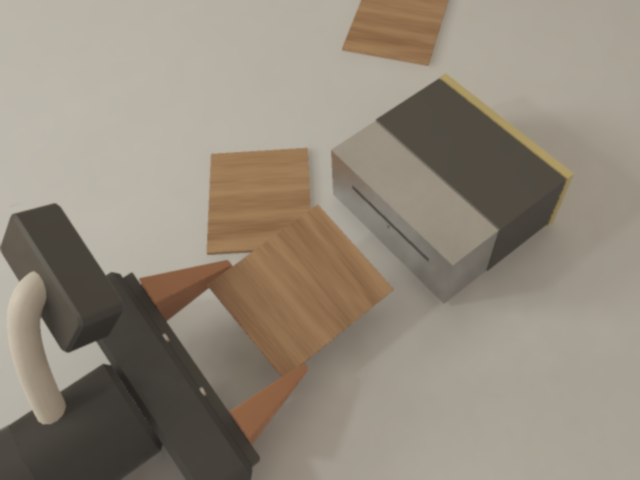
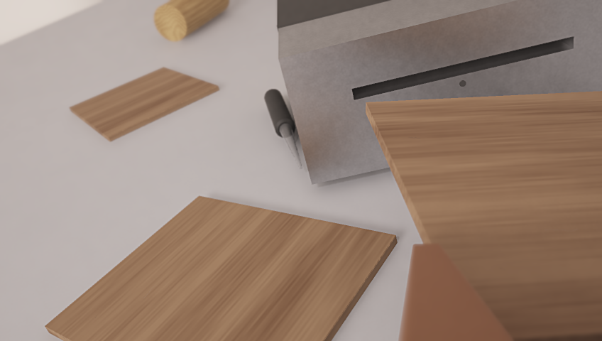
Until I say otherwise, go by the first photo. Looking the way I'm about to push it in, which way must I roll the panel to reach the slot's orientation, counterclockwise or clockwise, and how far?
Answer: Counterclockwise, 12.2°.
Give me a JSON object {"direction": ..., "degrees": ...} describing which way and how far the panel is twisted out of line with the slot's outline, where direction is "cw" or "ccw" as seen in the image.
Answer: {"direction": "cw", "degrees": 12.2}
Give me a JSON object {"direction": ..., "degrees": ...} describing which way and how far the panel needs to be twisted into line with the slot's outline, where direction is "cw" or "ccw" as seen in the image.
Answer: {"direction": "ccw", "degrees": 12.2}
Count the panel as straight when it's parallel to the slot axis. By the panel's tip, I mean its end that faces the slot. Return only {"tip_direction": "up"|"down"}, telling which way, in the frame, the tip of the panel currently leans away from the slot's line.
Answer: {"tip_direction": "up"}
